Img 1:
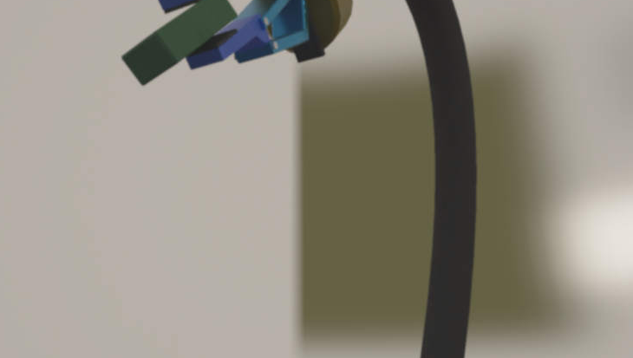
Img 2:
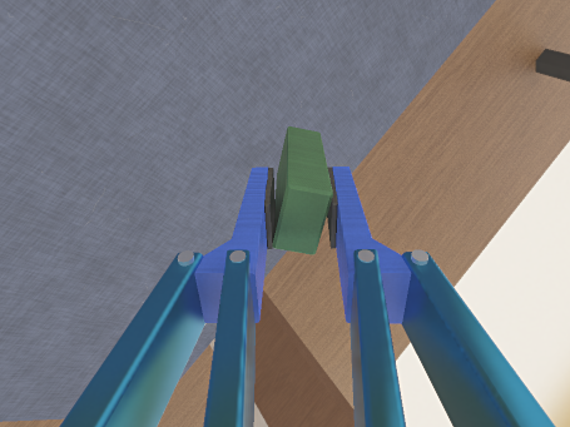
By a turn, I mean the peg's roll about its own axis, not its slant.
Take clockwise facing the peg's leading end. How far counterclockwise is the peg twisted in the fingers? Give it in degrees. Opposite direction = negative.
+13
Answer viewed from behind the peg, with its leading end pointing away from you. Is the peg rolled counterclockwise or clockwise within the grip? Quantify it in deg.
13° clockwise
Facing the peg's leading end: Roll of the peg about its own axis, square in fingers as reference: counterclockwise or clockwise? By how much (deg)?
13° counterclockwise
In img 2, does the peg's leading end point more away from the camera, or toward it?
away
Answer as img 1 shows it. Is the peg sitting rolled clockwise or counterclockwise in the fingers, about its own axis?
counterclockwise
